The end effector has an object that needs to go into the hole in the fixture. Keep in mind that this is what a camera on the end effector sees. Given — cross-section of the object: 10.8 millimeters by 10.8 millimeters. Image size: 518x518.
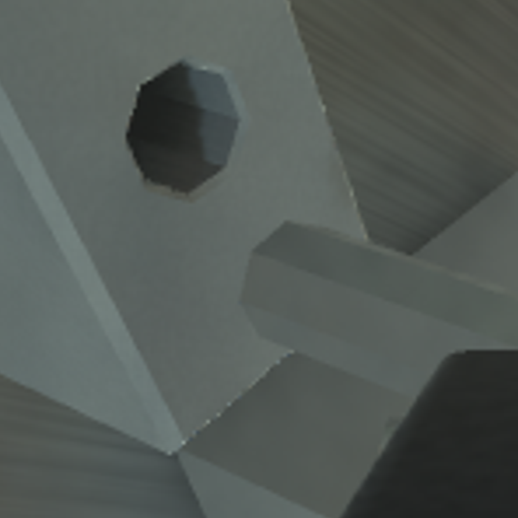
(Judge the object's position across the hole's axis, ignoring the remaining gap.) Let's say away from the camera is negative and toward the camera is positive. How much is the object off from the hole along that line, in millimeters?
-6 mm

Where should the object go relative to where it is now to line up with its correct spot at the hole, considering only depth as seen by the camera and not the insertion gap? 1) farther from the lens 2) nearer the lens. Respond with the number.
2

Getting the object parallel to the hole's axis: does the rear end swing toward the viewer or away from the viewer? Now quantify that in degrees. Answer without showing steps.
0°

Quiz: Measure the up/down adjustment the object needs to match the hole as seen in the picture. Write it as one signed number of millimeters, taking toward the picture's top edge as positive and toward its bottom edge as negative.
+10 mm

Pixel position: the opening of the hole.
[189, 129]

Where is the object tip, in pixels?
[286, 279]

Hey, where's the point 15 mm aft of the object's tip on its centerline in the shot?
[409, 324]

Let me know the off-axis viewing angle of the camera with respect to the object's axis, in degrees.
46

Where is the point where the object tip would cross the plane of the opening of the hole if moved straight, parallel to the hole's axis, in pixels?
[207, 250]
